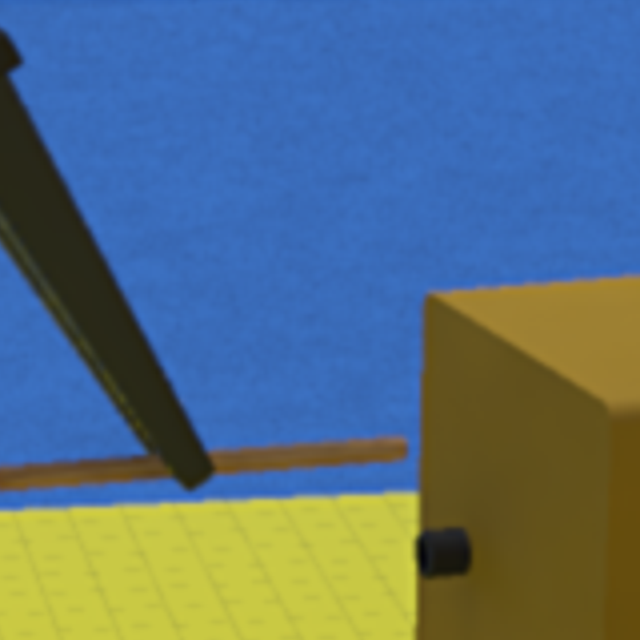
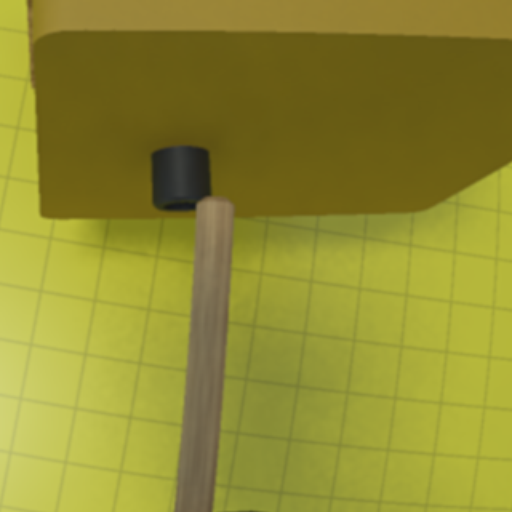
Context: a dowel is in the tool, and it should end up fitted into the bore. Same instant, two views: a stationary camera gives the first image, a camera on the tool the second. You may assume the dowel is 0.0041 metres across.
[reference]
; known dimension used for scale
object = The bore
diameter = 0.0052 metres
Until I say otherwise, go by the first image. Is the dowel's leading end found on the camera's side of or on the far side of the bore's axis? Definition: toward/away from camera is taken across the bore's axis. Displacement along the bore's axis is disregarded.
camera's side
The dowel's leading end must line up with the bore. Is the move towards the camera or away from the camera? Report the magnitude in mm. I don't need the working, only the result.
away, 7 mm
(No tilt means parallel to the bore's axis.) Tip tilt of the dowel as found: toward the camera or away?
As found, the tip is tilted 5° toward the camera.
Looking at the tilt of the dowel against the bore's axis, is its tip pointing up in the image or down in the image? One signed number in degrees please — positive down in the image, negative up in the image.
1
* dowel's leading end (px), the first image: [406, 448]
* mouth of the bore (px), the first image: [422, 555]
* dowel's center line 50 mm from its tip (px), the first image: [106, 470]
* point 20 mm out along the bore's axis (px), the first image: [308, 568]
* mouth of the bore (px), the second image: [182, 206]
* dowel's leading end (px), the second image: [215, 199]
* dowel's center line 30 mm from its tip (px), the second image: [197, 473]
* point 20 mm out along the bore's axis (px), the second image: [187, 357]
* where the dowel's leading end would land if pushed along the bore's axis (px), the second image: [214, 168]
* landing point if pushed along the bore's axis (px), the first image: [426, 446]
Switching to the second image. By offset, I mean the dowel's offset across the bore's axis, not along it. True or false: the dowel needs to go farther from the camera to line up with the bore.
True
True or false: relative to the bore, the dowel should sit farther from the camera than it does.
True
